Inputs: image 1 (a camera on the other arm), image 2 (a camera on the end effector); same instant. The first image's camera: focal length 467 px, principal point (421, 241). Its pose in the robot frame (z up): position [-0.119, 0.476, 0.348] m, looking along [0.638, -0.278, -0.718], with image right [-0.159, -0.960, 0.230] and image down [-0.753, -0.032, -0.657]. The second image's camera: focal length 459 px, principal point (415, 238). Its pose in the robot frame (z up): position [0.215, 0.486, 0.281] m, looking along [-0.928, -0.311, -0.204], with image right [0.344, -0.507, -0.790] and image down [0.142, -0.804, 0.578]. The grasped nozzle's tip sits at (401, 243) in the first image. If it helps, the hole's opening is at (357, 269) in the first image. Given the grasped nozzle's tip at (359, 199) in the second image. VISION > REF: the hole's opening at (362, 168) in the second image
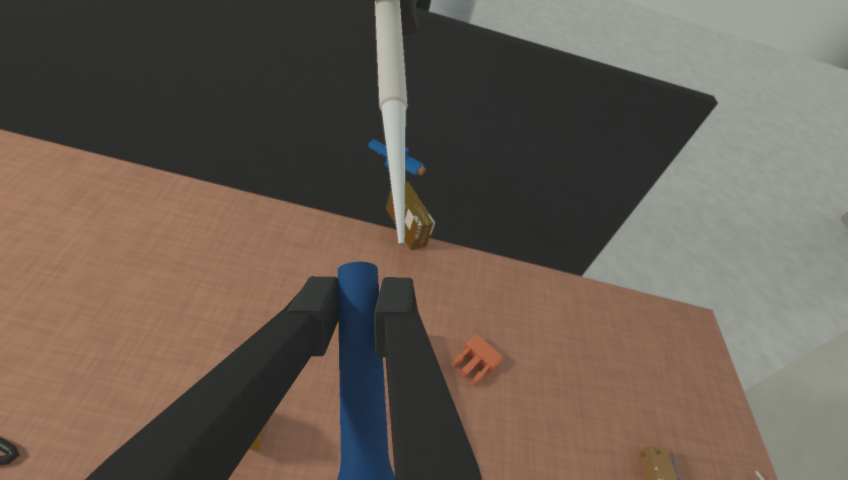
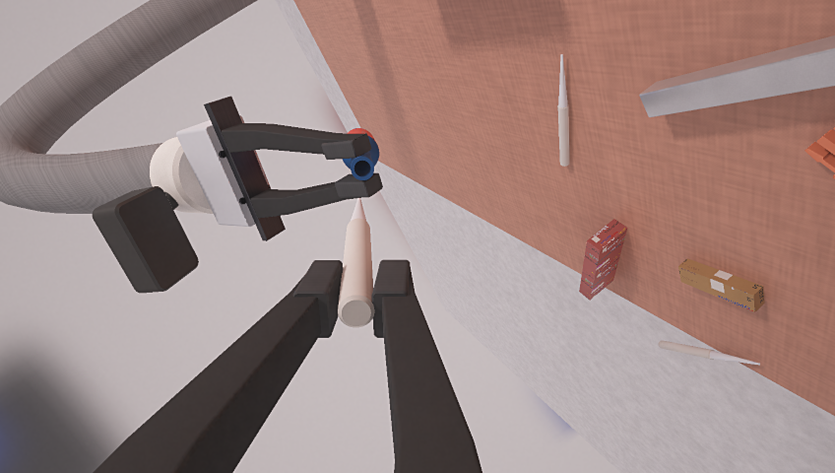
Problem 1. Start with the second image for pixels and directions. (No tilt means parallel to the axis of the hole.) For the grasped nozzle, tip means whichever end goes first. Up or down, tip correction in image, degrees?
Down 1.7°
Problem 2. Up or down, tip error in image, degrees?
Up 1.7°
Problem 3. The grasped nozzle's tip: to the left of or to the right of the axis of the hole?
Left
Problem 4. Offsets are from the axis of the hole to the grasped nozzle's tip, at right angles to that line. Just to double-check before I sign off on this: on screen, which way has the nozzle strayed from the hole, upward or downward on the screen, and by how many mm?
Downward, 15.7 mm
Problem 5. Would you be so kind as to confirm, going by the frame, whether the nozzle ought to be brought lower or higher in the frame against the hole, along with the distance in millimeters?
Higher, 15.7 mm
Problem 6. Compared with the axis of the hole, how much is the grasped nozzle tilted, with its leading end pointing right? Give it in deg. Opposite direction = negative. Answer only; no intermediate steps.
1.2
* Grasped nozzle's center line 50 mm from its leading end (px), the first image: (394, 114)
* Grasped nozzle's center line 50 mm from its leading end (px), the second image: (358, 226)
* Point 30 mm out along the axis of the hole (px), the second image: (363, 177)
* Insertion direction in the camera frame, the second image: [-0.13, -0.29, 0.95]
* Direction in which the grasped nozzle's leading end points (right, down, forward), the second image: [-0.11, -0.32, 0.94]
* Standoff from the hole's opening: 4.7 mm
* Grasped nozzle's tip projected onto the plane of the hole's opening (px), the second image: (359, 197)
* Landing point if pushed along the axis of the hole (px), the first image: (402, 257)
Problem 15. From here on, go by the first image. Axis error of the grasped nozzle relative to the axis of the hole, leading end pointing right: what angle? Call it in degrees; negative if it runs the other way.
-1.3
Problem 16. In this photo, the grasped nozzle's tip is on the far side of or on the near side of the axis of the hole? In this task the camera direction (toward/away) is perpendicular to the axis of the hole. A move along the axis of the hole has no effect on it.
Near side
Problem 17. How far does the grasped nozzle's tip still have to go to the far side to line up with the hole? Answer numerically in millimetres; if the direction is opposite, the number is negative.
7.2
